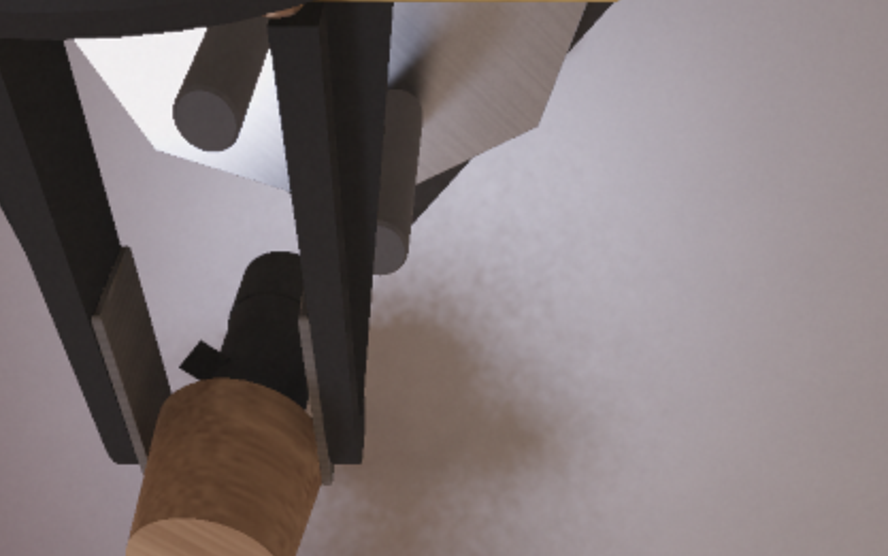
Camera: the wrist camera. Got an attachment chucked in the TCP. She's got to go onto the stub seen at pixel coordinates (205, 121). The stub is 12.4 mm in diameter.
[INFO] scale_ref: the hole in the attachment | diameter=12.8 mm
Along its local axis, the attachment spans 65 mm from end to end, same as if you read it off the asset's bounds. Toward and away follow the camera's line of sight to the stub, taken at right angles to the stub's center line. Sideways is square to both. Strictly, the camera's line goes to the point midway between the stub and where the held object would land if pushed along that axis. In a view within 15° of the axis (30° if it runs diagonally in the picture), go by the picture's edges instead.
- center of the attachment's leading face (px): [289, 291]
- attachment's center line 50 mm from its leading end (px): [229, 493]
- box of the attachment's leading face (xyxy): [242, 250, 335, 329]
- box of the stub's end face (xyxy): [175, 90, 235, 150]
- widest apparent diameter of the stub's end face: 66 px
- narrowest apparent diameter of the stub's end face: 53 px
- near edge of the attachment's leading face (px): [303, 254]
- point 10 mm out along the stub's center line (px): [195, 148]

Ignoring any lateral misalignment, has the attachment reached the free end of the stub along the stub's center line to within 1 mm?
no
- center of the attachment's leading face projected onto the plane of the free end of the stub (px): [306, 217]

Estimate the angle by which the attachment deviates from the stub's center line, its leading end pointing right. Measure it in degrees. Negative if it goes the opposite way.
2

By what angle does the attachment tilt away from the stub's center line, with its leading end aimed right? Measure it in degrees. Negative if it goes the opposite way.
2

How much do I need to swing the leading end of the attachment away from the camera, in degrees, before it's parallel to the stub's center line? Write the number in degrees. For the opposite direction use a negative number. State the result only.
2

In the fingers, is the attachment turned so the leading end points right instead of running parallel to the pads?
yes

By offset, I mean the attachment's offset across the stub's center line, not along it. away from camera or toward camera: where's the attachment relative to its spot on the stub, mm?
away from camera, 10 mm
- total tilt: 3°
